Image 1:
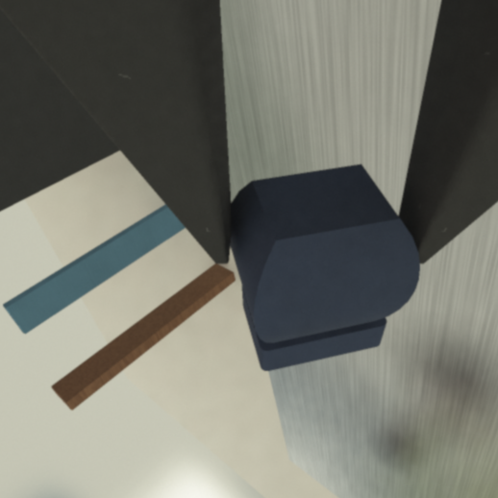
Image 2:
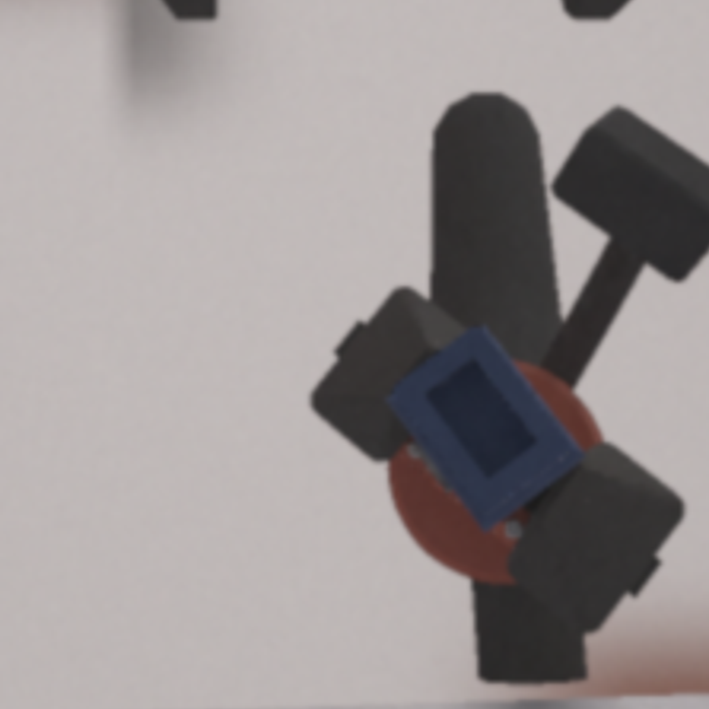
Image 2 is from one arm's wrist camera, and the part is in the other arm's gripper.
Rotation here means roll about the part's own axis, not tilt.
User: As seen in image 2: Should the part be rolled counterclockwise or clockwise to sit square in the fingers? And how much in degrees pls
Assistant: Counterclockwise, 14.5°
